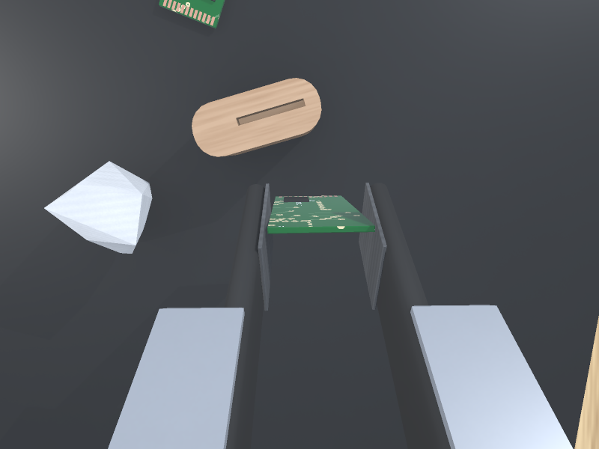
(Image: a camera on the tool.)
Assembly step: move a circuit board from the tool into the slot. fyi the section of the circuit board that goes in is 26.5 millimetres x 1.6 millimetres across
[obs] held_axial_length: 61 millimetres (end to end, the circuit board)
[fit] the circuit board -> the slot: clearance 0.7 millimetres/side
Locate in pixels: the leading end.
(308, 197)

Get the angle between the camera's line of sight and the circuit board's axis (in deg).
8

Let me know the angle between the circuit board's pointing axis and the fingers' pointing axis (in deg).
27

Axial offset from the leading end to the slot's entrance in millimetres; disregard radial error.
Hard to tell when looking along the axis: probably 0 to 13 mm. A look from the side would help.

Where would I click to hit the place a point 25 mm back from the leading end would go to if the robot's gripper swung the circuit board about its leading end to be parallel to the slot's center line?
(310, 207)

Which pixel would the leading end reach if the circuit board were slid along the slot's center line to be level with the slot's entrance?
(308, 196)

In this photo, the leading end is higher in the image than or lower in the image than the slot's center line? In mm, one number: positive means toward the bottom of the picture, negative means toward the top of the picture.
33.8

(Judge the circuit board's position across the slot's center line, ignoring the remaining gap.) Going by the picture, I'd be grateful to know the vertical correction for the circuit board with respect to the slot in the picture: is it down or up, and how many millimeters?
Up, 33.8 mm

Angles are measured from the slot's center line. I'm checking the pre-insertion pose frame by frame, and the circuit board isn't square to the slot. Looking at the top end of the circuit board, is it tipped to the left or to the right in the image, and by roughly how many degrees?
To the right, about 2°

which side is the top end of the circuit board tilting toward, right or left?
right

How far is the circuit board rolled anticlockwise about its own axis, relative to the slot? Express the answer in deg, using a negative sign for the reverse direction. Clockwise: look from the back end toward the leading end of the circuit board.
-15

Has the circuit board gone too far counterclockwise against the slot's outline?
No
